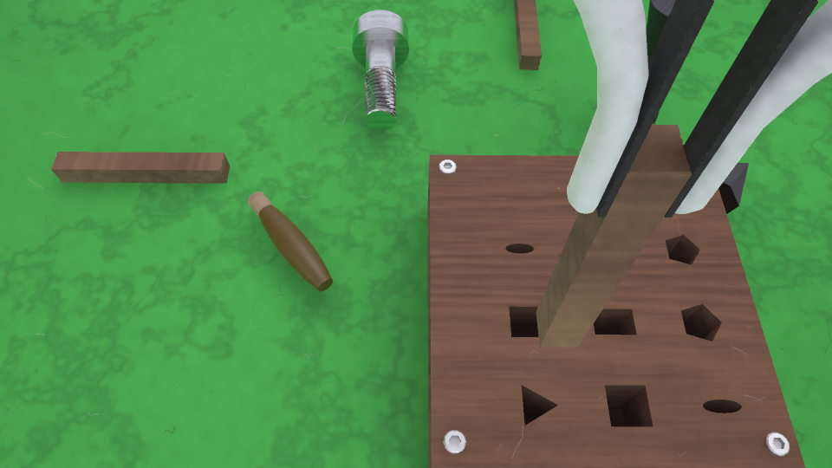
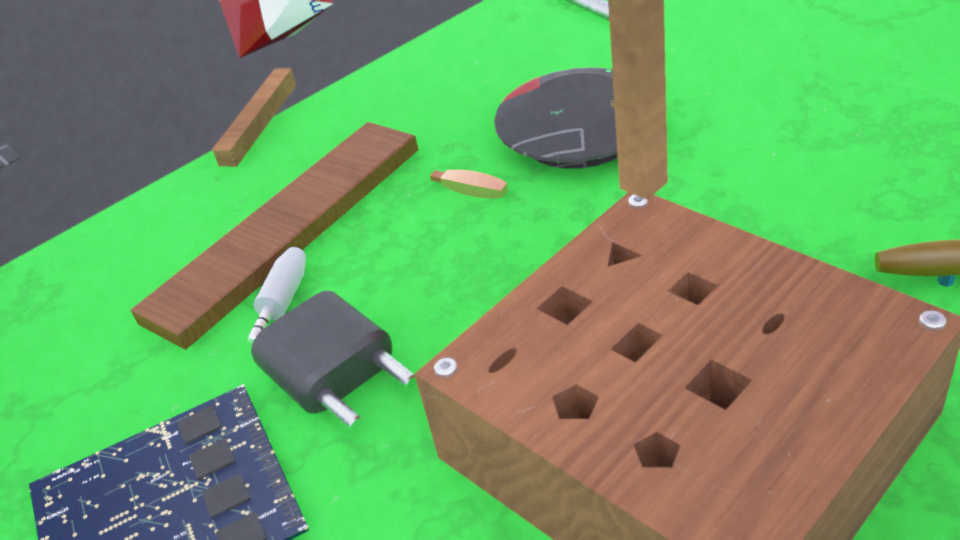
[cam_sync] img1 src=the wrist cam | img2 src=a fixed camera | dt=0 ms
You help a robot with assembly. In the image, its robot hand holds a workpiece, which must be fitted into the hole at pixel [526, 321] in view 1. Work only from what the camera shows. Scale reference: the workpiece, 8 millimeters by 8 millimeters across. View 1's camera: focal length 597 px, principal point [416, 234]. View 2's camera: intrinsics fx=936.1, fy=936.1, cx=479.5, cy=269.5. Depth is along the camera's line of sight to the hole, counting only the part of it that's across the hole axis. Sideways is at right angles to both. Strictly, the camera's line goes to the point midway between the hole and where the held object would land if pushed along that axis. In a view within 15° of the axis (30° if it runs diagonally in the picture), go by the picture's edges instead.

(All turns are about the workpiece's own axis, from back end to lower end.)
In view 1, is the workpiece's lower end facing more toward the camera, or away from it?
away
